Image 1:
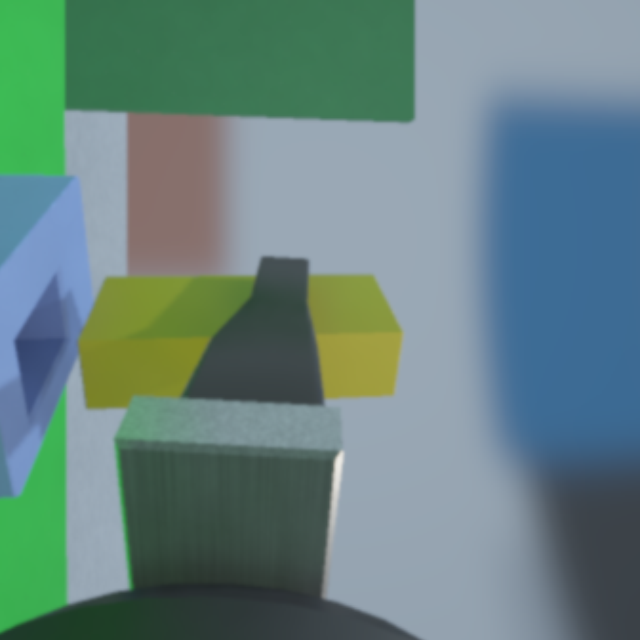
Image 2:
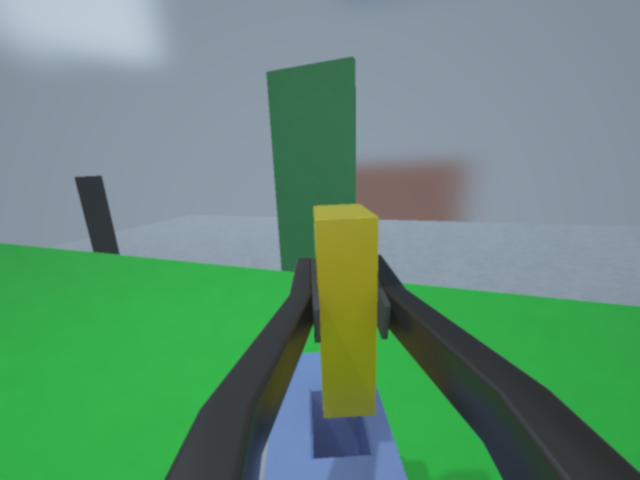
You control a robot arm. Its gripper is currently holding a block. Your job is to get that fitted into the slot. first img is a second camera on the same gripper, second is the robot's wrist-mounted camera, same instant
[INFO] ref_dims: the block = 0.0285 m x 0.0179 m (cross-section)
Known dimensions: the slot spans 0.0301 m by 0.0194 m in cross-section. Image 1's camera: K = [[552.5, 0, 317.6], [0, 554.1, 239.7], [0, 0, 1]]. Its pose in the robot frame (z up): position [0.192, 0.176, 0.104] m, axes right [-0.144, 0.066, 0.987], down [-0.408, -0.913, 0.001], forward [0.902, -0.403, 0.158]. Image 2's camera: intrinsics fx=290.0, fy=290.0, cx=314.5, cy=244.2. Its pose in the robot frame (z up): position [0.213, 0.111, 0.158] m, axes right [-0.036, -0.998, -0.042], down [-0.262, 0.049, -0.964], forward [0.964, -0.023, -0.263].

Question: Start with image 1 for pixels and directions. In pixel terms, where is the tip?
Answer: (95, 338)
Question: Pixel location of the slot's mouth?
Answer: (46, 339)
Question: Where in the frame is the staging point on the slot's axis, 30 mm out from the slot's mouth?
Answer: (185, 336)
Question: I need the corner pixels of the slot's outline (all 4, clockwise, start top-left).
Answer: (60, 269), (69, 338), (30, 422), (16, 341)
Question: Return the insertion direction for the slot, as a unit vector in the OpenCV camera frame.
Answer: [-0.99, 0.00, -0.16]
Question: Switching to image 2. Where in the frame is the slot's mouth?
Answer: (337, 417)
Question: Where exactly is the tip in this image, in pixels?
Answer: (344, 387)
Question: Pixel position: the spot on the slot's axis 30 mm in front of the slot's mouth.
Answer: (335, 348)
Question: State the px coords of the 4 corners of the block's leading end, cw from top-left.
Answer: (320, 364), (360, 362), (375, 415), (323, 418)
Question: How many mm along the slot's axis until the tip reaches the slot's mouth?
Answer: 8.9 mm
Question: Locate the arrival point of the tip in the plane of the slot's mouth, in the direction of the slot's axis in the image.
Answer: (344, 405)
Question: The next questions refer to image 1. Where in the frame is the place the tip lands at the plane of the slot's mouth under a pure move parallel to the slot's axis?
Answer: (55, 339)
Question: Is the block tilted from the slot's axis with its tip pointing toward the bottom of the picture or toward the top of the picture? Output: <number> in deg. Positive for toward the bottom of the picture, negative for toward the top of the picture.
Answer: 0
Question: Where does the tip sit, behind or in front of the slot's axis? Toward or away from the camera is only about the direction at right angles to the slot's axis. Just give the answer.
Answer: behind
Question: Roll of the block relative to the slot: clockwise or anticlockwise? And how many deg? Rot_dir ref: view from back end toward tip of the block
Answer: 0°
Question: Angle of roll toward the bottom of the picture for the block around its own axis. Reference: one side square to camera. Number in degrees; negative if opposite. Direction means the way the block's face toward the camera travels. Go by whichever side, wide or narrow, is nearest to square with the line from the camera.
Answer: 33
